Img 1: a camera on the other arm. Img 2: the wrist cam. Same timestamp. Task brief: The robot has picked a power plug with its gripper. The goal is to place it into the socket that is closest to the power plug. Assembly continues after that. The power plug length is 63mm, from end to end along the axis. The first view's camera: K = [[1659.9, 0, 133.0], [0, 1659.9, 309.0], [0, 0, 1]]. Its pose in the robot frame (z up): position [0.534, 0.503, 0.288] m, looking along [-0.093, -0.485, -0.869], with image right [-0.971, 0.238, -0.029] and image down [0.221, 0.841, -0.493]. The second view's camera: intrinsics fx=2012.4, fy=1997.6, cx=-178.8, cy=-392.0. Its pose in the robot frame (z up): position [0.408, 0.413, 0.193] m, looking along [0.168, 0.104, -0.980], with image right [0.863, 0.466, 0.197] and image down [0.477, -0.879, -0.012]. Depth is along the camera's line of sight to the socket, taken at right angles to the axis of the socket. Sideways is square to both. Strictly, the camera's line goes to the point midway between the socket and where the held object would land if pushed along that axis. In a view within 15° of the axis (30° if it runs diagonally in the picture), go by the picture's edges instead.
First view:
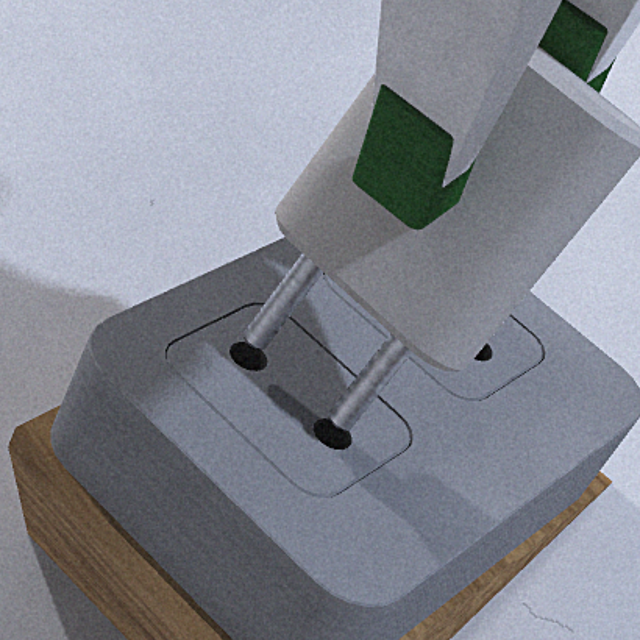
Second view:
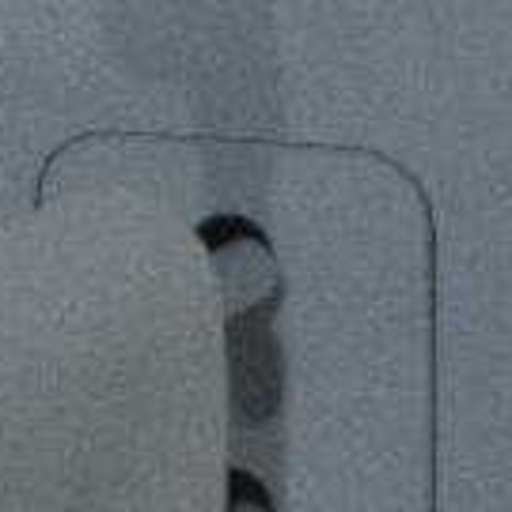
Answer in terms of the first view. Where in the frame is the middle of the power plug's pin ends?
(294, 382)
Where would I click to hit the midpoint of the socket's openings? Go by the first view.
(290, 394)
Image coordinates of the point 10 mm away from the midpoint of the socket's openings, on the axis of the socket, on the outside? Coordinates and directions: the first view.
(313, 351)
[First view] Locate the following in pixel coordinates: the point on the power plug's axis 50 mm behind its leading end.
(491, 128)
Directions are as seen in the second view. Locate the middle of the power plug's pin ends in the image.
(252, 399)
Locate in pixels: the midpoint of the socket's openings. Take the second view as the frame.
(230, 382)
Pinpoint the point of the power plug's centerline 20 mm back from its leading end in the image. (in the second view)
(123, 488)
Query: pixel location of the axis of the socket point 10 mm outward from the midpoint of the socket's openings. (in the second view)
(220, 433)
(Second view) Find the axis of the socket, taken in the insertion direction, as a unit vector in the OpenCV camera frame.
[0.27, 0.01, 0.96]
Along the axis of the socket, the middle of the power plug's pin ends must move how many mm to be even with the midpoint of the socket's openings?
4.2 mm
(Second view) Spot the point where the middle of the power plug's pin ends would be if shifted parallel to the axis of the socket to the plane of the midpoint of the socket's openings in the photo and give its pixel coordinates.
(255, 379)
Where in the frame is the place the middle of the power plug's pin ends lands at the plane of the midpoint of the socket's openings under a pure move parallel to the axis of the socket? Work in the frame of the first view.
(284, 400)
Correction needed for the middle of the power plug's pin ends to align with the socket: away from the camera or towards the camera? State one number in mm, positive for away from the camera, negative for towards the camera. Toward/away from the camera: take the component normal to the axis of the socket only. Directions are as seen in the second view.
0.7
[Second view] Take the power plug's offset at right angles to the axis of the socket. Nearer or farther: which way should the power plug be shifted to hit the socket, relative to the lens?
Farther
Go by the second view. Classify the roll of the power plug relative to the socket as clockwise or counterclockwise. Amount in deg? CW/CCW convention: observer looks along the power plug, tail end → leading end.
counterclockwise, 1 deg
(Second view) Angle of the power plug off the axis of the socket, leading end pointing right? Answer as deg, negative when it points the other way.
21
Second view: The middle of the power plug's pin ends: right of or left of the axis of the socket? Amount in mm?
right, 1.8 mm
